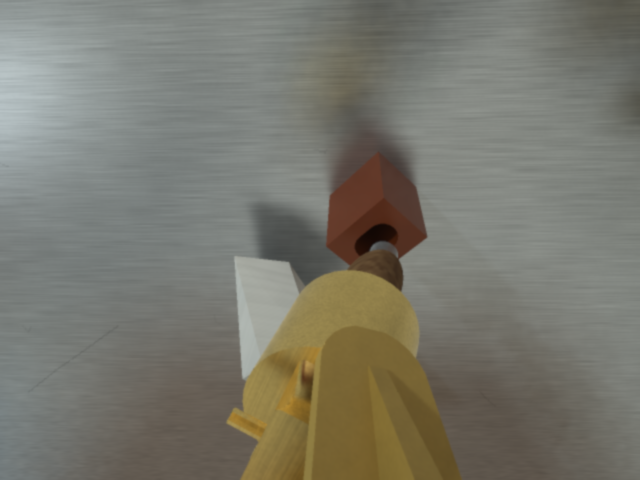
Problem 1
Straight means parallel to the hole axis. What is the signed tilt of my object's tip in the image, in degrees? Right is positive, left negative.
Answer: 12.5°
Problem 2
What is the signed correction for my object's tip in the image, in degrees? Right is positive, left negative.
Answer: -12.5°
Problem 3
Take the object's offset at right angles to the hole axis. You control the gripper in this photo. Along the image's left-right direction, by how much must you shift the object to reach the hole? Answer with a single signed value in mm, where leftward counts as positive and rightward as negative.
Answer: +0.9 mm
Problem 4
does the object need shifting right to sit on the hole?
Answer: no
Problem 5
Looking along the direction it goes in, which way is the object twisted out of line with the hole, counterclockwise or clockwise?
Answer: It's twisted 22.9° counterclockwise out of line.
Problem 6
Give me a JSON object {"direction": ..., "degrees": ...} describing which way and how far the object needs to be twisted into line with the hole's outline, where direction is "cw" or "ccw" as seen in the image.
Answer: {"direction": "cw", "degrees": 22.9}
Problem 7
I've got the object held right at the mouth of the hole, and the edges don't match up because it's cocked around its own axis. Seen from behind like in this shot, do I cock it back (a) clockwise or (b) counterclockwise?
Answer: a
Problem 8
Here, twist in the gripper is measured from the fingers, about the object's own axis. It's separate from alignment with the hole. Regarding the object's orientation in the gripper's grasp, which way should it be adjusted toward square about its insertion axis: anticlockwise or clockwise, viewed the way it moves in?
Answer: Clockwise
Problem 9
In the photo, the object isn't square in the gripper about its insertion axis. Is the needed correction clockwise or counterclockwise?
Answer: Clockwise
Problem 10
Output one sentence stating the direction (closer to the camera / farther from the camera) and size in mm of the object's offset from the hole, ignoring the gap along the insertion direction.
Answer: The object is 2.3 mm farther from the camera.
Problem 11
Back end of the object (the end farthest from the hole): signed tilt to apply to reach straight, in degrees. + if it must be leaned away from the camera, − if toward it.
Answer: 9.4°
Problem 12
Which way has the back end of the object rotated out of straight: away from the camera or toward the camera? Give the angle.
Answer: Toward the camera, 9.4°
